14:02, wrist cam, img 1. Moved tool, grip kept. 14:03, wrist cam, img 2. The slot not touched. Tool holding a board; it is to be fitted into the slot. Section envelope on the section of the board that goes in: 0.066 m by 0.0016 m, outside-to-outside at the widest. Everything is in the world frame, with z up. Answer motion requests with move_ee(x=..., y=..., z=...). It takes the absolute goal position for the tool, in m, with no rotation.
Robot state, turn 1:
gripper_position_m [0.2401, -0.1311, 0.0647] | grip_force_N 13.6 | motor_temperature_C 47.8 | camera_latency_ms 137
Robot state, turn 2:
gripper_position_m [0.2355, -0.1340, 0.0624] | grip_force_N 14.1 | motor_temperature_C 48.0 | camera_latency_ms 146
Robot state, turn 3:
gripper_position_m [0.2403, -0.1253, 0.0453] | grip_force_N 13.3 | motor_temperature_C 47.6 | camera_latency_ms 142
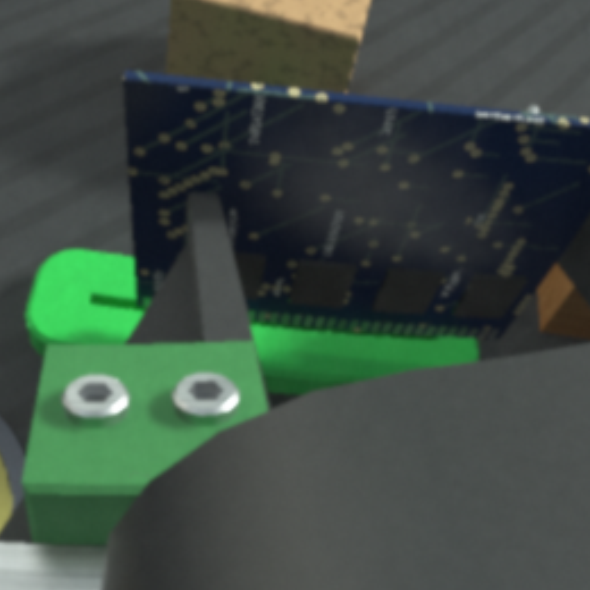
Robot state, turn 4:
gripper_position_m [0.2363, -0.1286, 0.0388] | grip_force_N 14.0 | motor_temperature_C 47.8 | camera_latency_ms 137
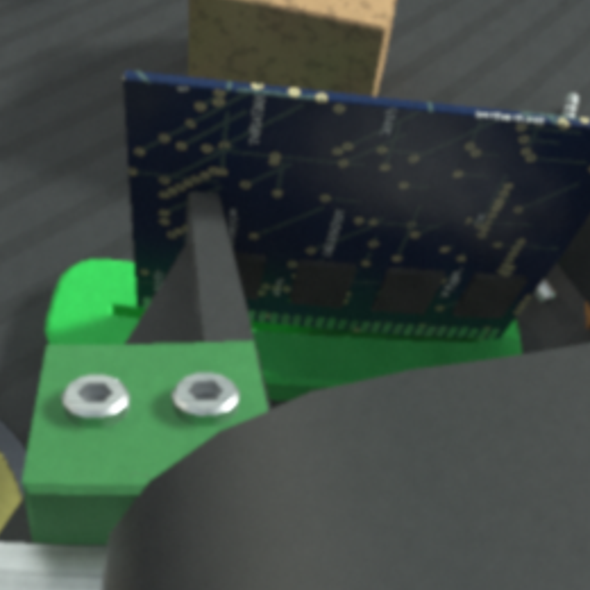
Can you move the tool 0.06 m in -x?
move_ee(x=0.1763, y=-0.1286, z=0.0388)

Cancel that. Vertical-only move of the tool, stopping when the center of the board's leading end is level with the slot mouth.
move_ee(x=0.2363, y=-0.1286, z=0.0375)

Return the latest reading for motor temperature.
47.8 C
